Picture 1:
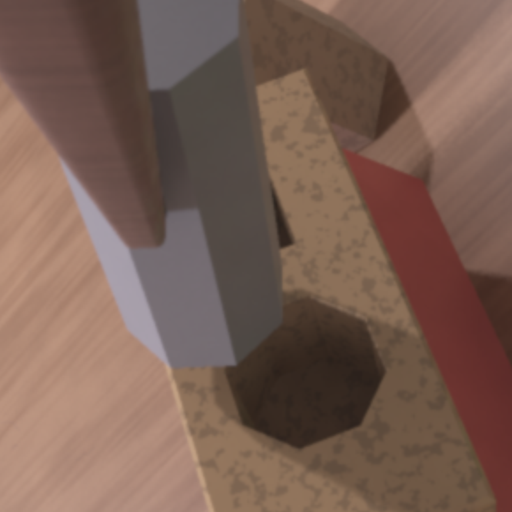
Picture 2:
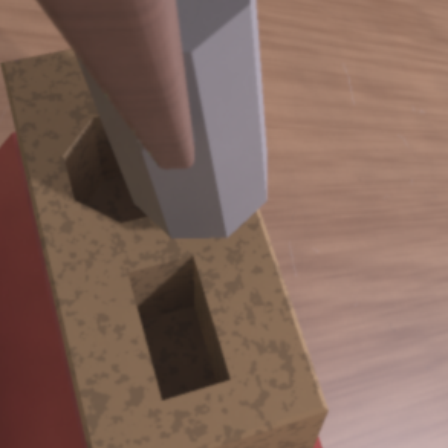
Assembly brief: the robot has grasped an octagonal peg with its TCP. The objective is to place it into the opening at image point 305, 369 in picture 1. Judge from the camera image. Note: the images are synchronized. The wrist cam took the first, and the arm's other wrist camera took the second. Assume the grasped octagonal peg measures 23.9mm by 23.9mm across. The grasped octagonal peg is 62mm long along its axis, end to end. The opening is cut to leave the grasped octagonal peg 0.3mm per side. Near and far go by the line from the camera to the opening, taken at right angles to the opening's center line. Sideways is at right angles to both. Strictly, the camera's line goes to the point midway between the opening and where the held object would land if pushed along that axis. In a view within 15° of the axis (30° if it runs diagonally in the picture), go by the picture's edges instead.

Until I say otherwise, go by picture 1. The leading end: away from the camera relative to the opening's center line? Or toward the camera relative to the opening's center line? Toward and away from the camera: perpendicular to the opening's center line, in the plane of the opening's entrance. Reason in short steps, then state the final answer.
Picture 1: leading end at (206, 298), opening at (305, 369)
Picture 2: leading end at (201, 177), opening at (131, 163)
Let g be the gap along the axis, d the offset away from picture 1's camera, and s the offset to the right in picture 1
s ≈ -9.5 mm
In picture 1 it looks 15.9 mm out along the axis: 0.41 g + 0.91 d + 0.06 s = 15.9
In picture 2 it looks -4.2 mm out along the axis: 0.5 g - 0.85 d - 0.17 s = -4.2
Solving: g = 10.8 mm, d = 13.2 mm
Final answer: away

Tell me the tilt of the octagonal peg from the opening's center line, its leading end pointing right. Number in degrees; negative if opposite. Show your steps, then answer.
Leading end at (206, 298)
30 mm back along its center line: (176, 184)
If it were straight, that would be at (155, 199)
The difference has a component of 24.7 px right
At about 7.58 px/mm, that's 24.7 / 7.58 = 3.3 mm
Its back end leans asin(3.3 / 30) = 6° that way, so its leading end points left
Final answer: -6

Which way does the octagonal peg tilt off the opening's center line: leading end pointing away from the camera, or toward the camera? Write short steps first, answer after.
If it were straight, the octagonal peg would be seen about 29° from end-on
It's seen about 32° from end-on
Its back end leans 32 - 29 = 3° away from the camera, so its leading end points toward the camera
Final answer: toward

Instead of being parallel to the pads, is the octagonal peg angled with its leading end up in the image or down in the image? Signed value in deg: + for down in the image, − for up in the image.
4
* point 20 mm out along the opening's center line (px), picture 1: (284, 316)
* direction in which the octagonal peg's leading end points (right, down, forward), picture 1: [0.02, 0.55, 0.83]
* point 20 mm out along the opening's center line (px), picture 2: (124, 107)
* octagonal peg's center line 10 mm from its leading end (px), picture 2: (196, 153)
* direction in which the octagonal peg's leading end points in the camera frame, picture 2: [-0.05, 0.43, 0.90]
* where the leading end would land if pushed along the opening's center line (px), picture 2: (201, 204)
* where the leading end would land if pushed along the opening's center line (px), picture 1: (220, 327)
